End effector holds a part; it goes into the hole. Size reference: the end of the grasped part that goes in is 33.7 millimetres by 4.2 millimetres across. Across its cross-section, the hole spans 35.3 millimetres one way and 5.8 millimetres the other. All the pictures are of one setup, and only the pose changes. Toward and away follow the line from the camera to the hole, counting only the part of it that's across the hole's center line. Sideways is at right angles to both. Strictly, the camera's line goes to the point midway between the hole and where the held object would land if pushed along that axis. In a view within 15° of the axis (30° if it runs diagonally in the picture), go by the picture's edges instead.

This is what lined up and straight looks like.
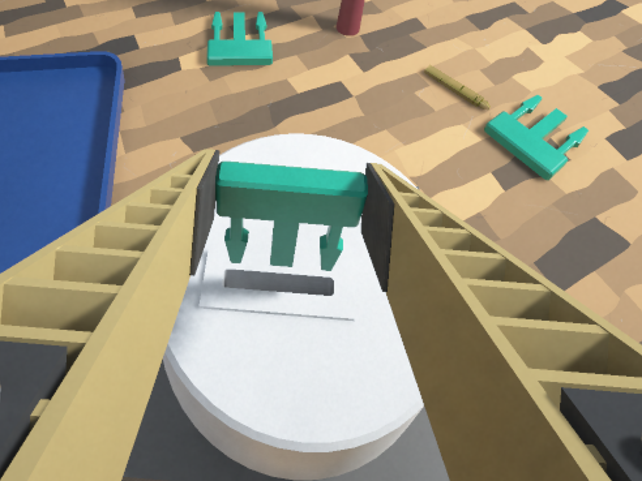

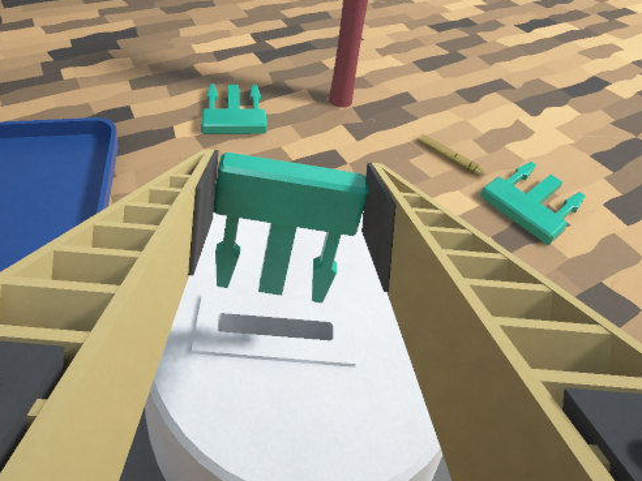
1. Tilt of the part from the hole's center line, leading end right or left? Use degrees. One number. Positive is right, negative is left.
-4

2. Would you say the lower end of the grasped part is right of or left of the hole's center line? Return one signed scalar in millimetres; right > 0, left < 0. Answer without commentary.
-3

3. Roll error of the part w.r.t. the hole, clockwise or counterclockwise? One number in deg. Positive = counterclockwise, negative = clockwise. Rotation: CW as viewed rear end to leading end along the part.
-2
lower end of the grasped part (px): [270, 288]
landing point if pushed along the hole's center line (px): [266, 330]

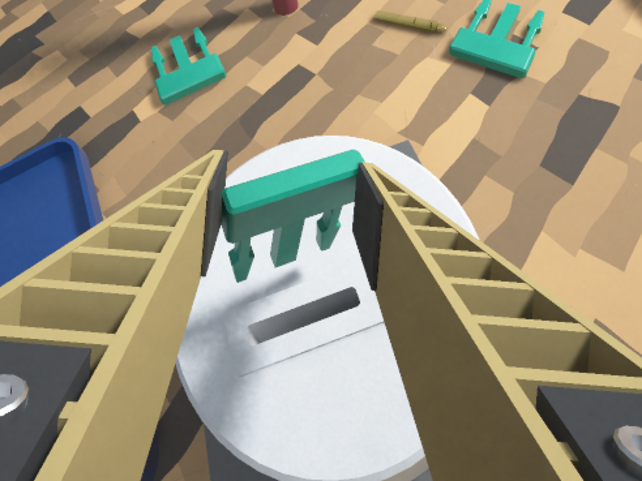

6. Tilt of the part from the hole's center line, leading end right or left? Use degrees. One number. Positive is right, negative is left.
-17

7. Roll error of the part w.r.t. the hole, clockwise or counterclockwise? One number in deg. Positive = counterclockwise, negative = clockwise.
+7
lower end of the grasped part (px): [282, 258]
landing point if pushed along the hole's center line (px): [291, 275]

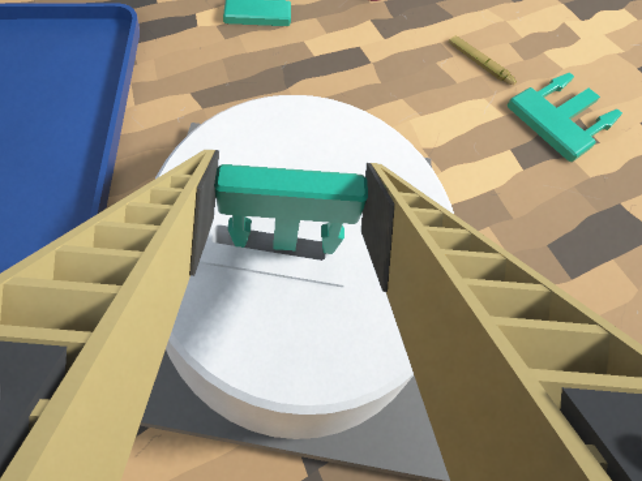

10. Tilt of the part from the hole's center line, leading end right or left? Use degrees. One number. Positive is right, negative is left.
0

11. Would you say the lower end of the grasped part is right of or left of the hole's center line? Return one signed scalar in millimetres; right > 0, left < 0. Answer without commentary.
+5

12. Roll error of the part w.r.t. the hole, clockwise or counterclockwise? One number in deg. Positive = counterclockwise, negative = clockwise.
+5
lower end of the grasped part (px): [284, 243]
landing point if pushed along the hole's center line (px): [284, 244]

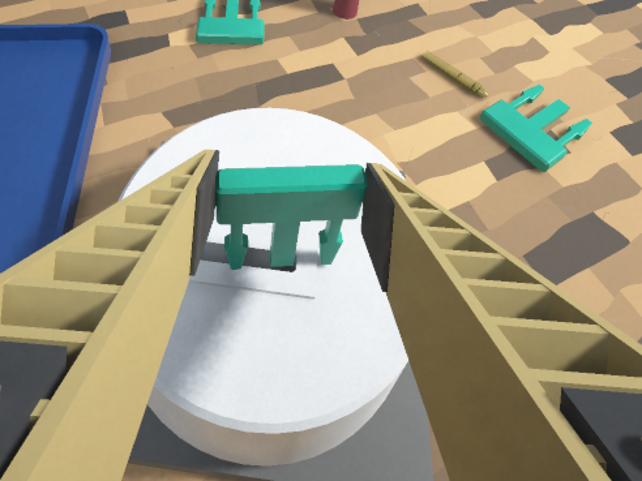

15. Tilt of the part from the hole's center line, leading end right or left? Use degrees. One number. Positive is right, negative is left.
0

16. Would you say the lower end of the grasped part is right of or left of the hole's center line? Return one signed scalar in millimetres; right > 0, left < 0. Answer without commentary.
+13

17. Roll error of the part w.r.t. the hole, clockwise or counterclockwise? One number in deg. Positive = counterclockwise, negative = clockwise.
+11
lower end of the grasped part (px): [281, 260]
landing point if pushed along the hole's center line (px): [281, 260]

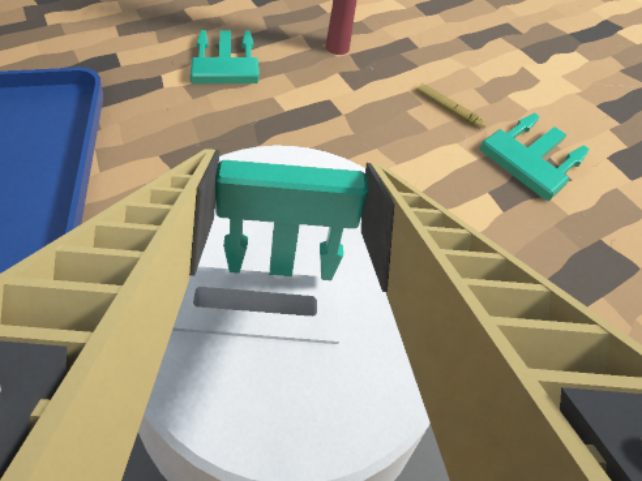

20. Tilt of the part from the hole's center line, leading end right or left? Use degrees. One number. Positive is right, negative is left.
0

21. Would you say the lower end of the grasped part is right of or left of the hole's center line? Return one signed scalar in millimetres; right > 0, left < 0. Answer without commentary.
+6

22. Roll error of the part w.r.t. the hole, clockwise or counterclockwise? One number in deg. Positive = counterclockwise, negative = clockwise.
0
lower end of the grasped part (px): [280, 269]
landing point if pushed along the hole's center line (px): [279, 277]

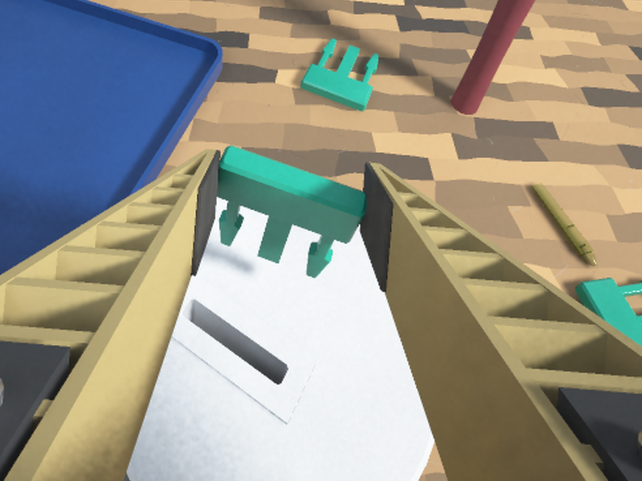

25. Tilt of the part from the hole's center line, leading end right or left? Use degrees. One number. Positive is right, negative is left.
-3

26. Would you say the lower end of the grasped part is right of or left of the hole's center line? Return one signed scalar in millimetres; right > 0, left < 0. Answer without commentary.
+7

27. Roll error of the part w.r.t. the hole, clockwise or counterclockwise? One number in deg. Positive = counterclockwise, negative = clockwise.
+14
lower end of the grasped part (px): [269, 254]
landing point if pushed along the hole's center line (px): [264, 281]
